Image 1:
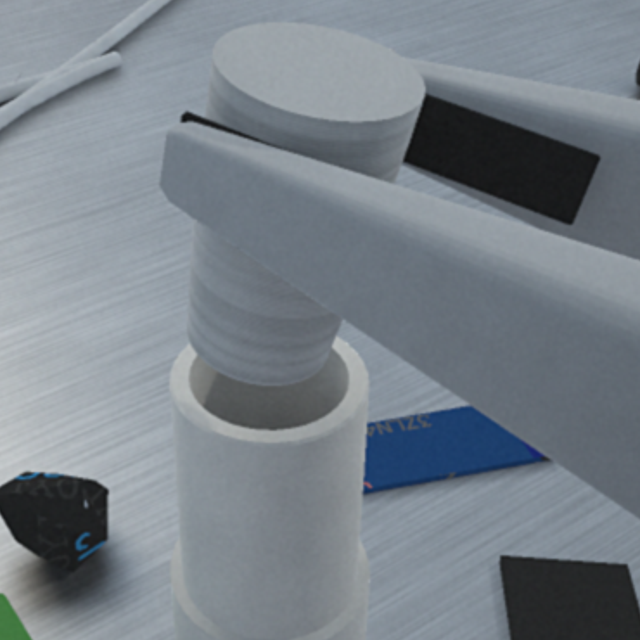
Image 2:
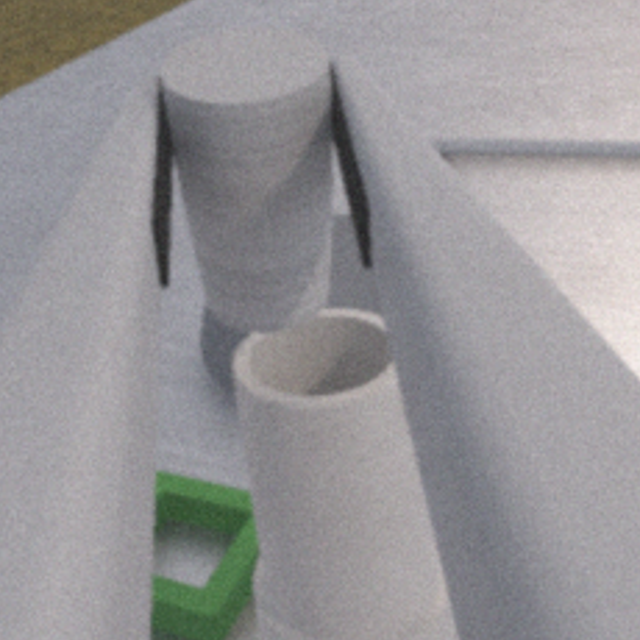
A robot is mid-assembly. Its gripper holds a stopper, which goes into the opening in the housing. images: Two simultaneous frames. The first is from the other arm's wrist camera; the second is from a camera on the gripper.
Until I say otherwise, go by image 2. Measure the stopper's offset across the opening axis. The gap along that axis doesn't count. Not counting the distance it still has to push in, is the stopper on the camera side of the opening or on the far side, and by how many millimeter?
On the camera side, 1.8 mm.

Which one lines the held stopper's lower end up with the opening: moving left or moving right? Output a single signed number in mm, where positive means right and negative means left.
6.9

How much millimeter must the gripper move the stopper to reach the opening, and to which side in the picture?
6.9 mm to the right

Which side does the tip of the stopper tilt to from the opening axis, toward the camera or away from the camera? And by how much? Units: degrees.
away, 10°

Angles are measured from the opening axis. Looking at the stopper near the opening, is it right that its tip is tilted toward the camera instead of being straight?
No

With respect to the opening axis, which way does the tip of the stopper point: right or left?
left

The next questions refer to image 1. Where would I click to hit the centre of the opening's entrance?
[268, 375]

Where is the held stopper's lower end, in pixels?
[257, 335]

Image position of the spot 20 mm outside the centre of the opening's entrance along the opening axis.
[268, 259]

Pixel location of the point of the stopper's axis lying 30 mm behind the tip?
[302, 139]

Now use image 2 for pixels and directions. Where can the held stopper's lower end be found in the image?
[267, 291]

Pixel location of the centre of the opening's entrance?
[321, 353]

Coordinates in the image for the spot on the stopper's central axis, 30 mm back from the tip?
[250, 119]

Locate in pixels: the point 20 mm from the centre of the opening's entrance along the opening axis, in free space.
[305, 235]

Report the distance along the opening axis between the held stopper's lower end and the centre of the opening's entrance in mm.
12.5 mm

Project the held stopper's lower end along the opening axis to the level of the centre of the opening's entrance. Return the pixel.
[278, 364]

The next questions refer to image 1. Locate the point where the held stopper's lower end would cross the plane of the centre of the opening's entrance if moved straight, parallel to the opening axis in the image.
[258, 408]
